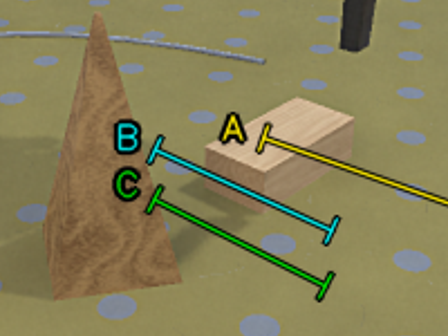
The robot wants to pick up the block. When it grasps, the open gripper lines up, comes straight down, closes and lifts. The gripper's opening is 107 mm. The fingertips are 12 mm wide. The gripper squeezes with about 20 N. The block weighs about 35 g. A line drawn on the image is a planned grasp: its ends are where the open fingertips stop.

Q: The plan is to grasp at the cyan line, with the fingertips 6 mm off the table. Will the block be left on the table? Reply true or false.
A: false
